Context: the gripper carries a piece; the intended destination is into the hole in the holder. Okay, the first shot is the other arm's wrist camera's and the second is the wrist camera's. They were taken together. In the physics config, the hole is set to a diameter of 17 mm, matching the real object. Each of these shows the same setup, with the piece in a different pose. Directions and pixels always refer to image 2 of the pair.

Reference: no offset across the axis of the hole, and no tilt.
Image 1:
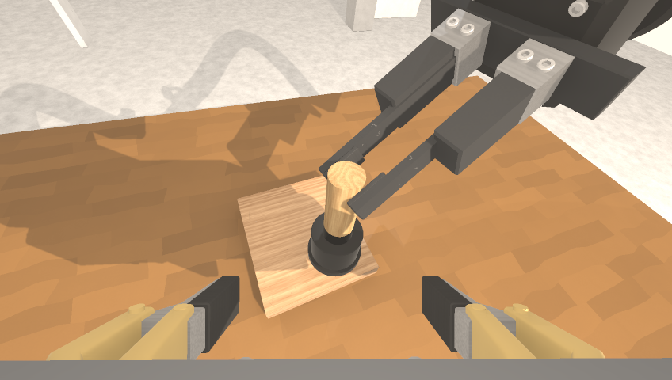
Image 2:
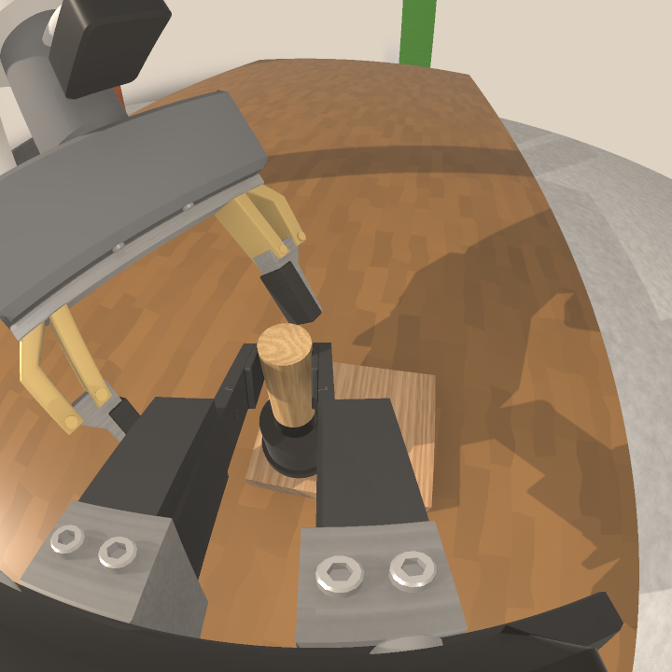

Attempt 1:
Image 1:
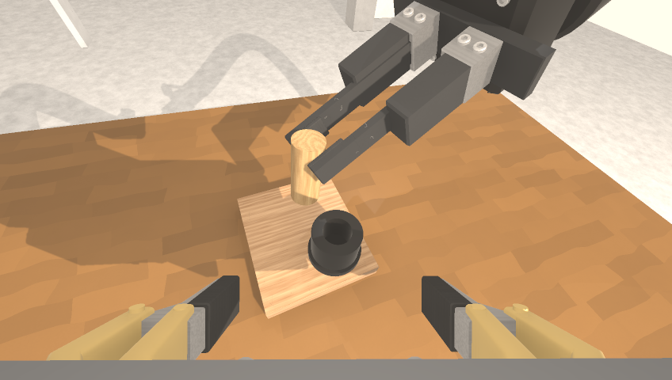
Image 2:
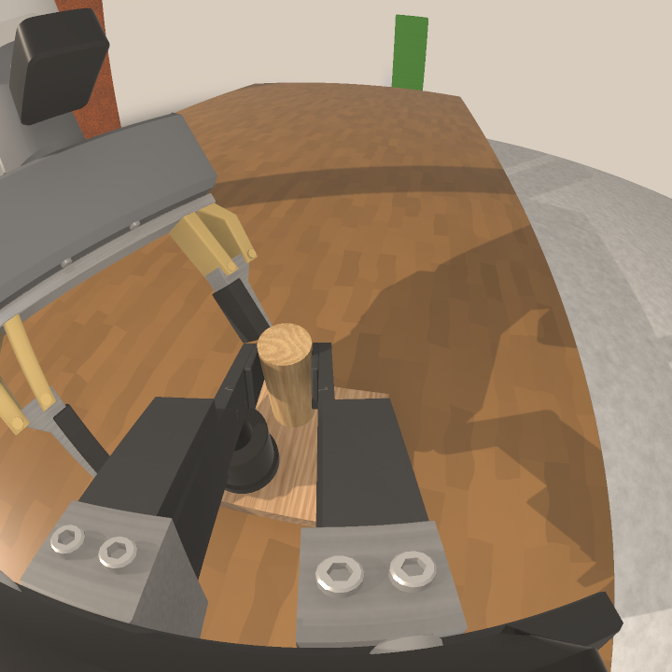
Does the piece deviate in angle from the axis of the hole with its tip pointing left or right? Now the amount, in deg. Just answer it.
right, 1°

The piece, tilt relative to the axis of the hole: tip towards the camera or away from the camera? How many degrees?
away, 4°

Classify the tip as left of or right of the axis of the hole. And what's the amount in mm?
right, 26.3 mm

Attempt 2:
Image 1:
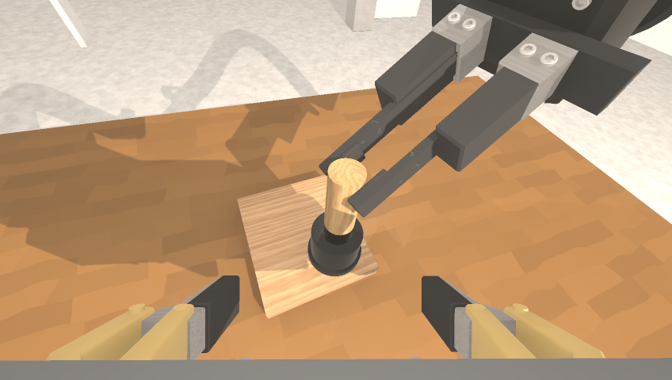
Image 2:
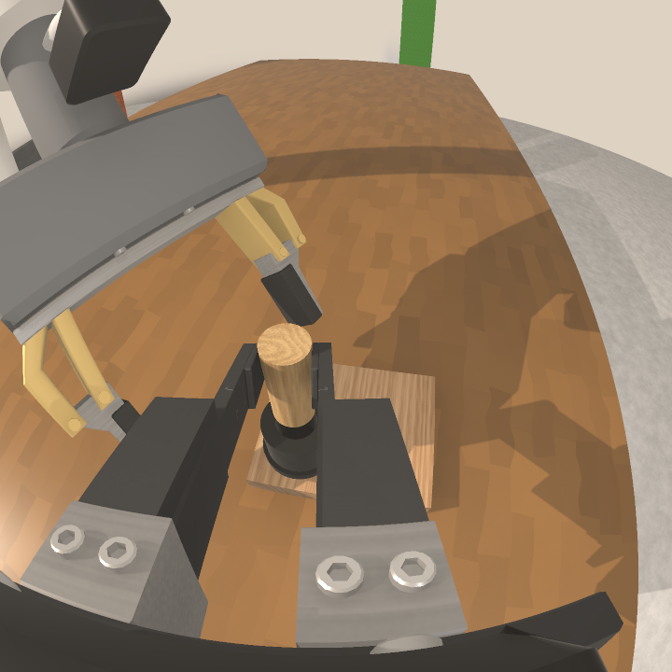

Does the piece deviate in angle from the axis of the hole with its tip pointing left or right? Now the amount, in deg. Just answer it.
0°

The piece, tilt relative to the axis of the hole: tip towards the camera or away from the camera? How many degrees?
0°

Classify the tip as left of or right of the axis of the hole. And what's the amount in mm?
left, 0.1 mm

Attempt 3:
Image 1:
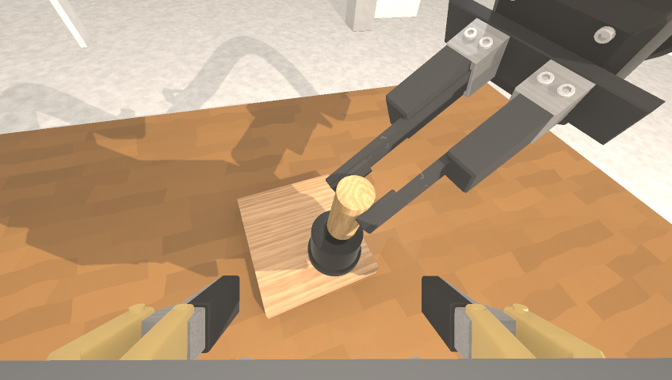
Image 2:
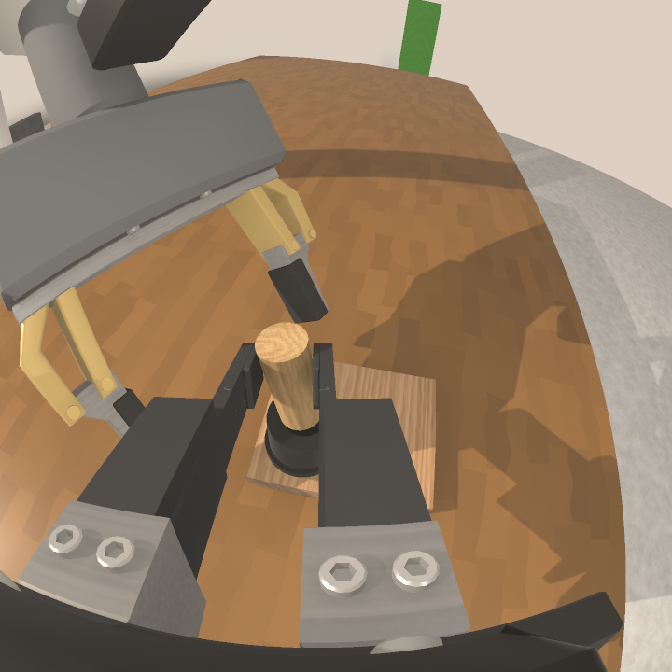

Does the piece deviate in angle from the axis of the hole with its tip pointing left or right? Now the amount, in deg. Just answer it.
right, 10°

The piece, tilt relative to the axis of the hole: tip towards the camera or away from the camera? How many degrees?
towards, 3°

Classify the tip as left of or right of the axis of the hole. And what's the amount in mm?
left, 1.2 mm
